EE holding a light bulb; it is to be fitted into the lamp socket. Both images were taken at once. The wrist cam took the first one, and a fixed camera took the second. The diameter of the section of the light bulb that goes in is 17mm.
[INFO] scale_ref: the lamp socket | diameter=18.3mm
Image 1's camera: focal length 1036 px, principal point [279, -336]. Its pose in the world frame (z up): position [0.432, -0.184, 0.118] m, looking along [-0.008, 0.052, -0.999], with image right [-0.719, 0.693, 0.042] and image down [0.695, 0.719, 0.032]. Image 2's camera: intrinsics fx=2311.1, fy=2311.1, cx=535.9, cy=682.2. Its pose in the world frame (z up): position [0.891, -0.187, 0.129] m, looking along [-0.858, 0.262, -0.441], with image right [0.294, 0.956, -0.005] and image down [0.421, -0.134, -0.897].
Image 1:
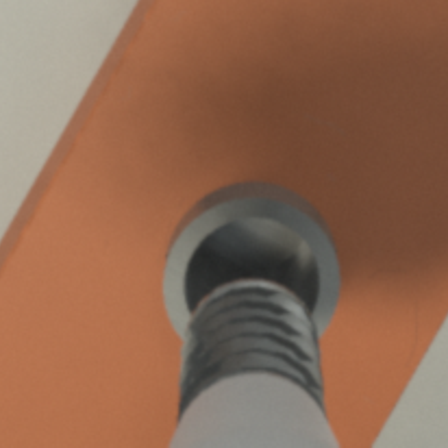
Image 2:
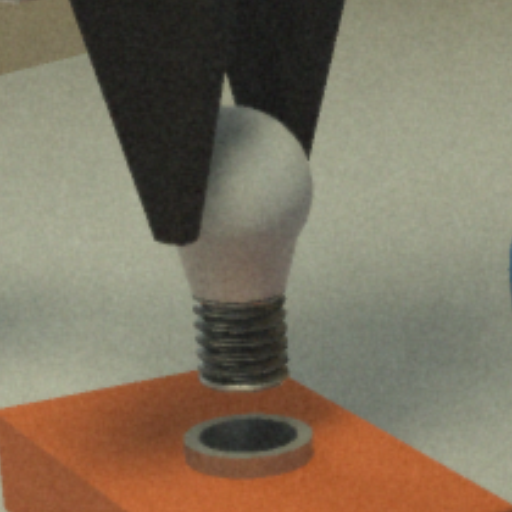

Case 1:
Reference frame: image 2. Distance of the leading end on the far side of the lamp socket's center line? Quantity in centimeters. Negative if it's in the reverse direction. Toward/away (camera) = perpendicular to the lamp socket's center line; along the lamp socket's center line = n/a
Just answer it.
-0.03
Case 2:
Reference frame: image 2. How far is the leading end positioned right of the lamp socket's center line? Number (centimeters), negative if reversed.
-0.02
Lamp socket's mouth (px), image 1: [251, 284]
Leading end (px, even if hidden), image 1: [250, 341]
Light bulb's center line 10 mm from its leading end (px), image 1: [251, 401]
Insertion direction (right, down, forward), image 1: [-0.04, -0.03, 1.00]
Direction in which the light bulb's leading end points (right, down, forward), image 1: [-0.04, -0.04, 1.00]
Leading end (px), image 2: [243, 379]
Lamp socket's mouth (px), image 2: [248, 435]
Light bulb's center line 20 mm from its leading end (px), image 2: [237, 271]
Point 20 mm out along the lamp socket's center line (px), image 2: [241, 330]
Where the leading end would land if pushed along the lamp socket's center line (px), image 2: [247, 435]
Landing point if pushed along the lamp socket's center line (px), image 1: [249, 285]
